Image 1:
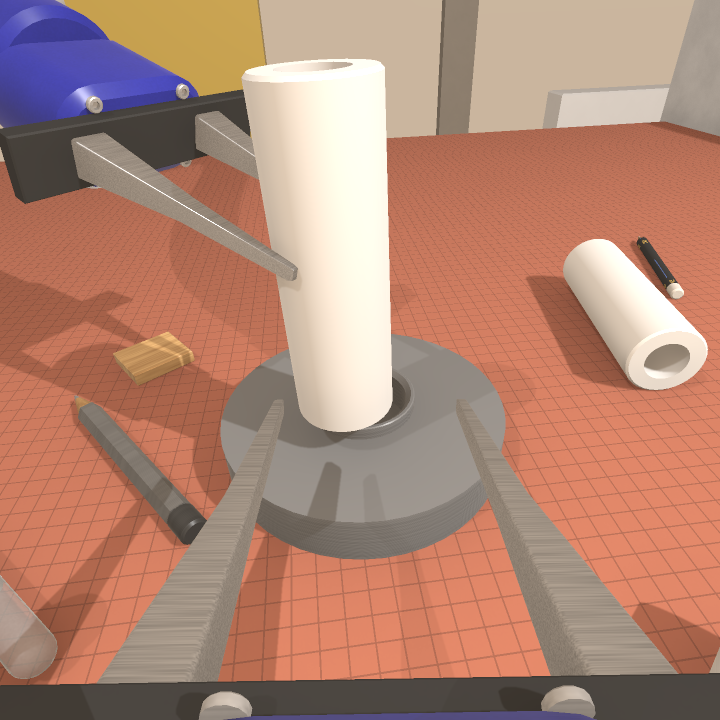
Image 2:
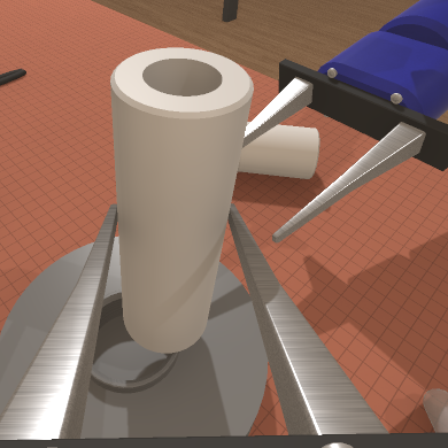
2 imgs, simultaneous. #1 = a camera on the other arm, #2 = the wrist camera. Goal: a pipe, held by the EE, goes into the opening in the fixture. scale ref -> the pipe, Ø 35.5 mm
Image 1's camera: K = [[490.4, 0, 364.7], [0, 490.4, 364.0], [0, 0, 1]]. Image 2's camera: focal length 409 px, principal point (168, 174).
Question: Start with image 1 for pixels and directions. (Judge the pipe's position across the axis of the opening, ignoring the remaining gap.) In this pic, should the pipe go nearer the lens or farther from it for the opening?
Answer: Farther

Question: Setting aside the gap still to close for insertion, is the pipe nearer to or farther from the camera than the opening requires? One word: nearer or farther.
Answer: nearer

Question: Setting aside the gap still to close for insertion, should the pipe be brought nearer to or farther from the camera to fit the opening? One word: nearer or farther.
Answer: farther

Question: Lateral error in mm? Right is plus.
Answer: -6.2 mm

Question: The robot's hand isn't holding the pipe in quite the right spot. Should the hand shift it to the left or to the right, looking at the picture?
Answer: It should shift it to the right.

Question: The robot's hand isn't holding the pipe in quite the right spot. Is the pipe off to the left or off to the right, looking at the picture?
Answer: It's off to the left.
